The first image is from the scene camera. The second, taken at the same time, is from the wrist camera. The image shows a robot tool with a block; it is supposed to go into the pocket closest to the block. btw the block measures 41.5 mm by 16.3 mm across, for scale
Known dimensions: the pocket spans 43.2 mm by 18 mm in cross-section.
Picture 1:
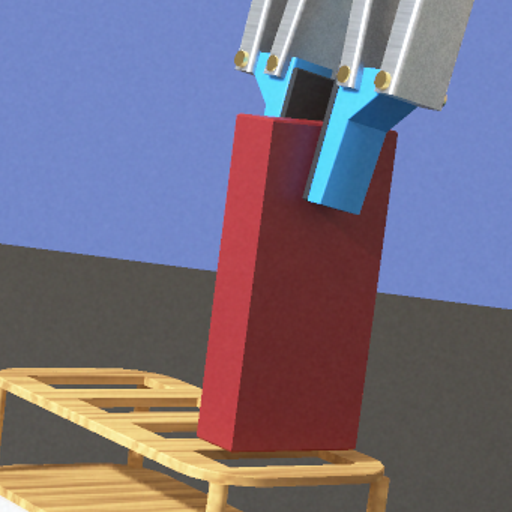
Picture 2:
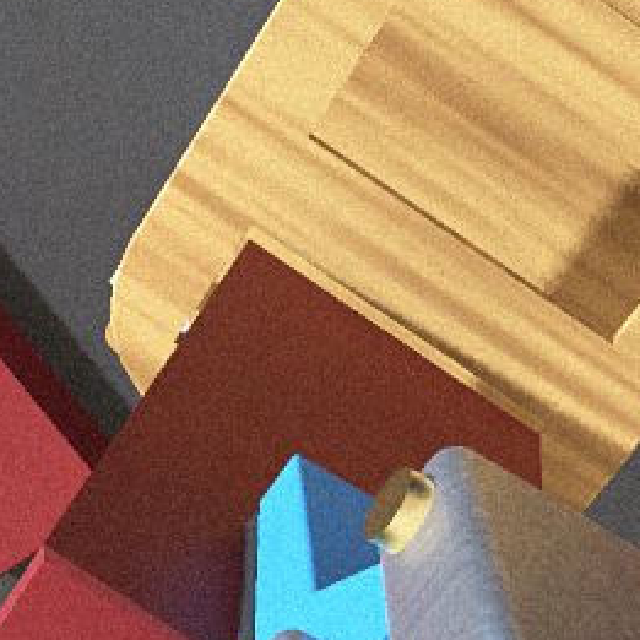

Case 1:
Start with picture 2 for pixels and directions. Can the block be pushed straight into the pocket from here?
Yes. It's lined up and straight, so slide it straight in.
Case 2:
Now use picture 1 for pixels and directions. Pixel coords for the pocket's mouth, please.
[275, 457]
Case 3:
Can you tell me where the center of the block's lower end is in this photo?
[276, 444]
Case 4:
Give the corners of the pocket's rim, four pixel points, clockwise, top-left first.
[191, 450], [318, 447], [359, 464], [229, 467]
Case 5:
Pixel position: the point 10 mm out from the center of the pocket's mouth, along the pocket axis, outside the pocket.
[280, 420]
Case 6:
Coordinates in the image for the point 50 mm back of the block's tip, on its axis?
[300, 261]
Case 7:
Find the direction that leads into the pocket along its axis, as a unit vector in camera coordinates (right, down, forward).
[-0.12, 0.99, 0.11]
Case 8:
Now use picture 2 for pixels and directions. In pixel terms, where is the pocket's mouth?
[358, 383]
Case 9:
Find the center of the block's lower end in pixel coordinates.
[357, 389]
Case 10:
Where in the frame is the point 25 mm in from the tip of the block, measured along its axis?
[334, 466]
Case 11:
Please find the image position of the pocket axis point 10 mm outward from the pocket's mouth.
[350, 411]
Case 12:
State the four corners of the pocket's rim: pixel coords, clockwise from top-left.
[251, 224], [548, 425], [461, 534], [173, 342]
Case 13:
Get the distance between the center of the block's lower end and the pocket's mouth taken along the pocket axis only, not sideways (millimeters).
3.4 mm
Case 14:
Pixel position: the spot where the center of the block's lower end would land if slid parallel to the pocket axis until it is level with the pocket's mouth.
[360, 379]
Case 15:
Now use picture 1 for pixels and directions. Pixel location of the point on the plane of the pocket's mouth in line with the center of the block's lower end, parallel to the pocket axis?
[274, 456]
